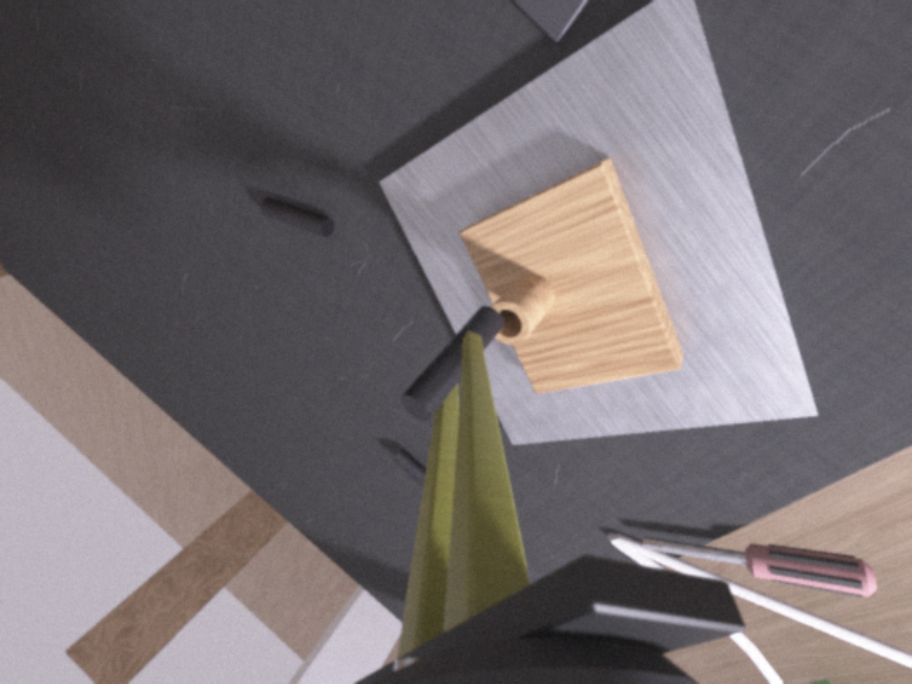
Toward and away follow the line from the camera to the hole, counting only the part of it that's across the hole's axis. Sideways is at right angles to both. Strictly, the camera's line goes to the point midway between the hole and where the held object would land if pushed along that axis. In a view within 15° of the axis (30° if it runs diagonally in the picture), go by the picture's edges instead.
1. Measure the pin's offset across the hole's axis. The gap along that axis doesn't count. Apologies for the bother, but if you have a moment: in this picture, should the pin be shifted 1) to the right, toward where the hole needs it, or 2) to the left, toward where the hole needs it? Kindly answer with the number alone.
1
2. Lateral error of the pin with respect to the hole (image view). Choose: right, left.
Left
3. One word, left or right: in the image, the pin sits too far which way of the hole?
left
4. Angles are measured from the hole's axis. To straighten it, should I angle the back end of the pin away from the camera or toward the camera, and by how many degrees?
Toward the camera, 17.4 degrees
